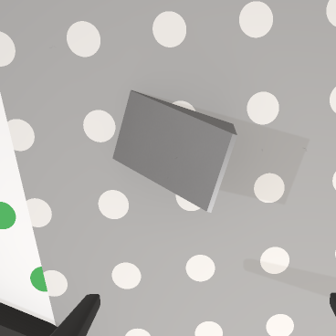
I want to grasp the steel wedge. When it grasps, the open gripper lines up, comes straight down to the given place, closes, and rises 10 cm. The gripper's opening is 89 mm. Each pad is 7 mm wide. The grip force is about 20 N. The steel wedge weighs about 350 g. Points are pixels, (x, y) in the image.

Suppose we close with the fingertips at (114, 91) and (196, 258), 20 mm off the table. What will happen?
It slips out of the fingers as they lift.
